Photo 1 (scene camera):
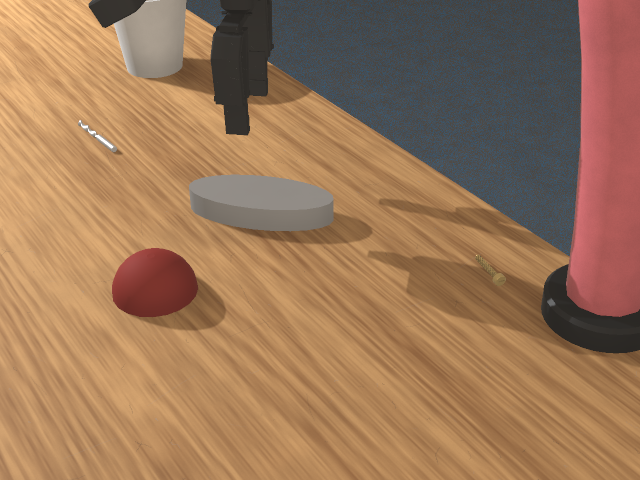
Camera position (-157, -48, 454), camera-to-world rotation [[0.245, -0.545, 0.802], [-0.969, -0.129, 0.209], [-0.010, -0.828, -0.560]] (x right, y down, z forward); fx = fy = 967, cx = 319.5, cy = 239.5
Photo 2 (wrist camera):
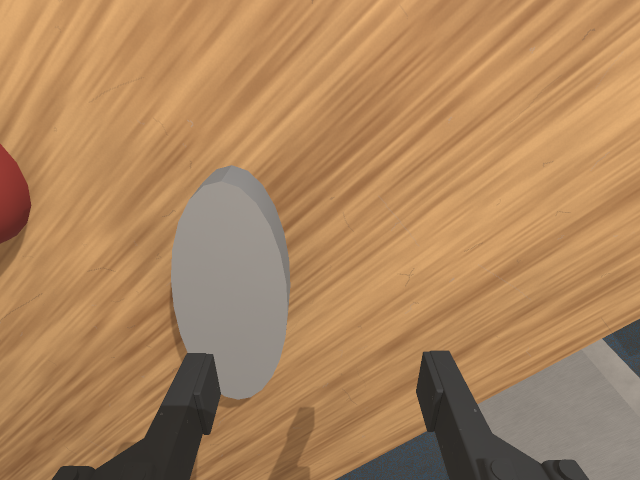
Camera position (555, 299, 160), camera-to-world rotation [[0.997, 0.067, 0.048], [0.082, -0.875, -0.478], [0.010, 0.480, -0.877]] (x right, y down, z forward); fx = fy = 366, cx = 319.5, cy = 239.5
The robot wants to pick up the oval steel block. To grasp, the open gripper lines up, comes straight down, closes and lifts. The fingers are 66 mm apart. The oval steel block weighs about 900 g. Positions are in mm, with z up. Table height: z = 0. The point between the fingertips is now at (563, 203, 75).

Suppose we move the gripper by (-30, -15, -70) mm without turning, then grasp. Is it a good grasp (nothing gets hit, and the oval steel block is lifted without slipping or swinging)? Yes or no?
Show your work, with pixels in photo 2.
Open fingertips: (192, 281) and (321, 280)
Their height above the table: 6 mm
Way in: a finger hits the oval steel block at (177, 284).
Answer: No

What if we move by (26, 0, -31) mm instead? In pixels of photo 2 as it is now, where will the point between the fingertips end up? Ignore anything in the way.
(380, 315)

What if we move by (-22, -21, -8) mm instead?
(254, 392)

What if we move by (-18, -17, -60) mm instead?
(277, 298)

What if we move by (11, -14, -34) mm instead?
(340, 333)

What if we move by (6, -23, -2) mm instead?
(328, 412)

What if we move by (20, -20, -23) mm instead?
(363, 365)

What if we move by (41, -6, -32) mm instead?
(414, 325)
